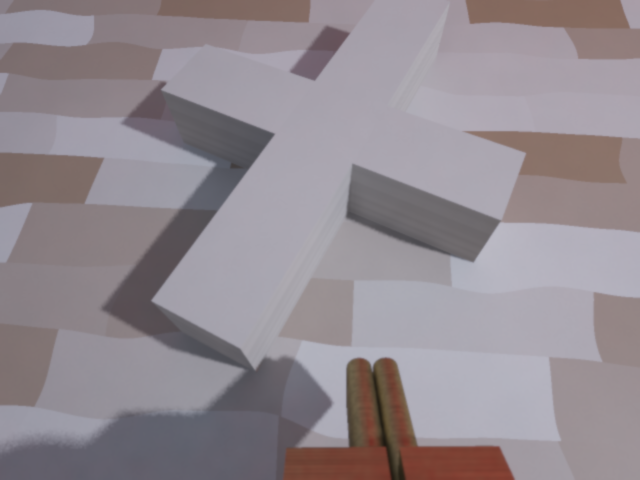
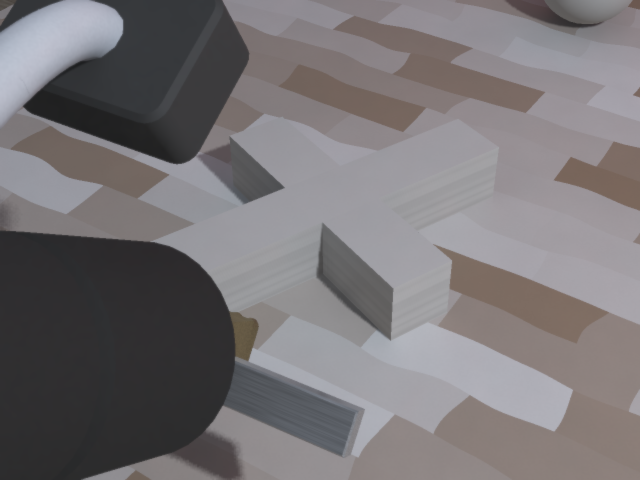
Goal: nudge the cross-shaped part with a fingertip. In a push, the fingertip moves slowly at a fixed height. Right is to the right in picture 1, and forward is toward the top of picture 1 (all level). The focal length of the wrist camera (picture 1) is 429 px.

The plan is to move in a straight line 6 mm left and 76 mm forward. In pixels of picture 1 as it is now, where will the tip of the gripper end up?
[337, 140]

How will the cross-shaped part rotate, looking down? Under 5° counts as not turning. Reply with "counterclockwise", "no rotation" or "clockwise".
no rotation
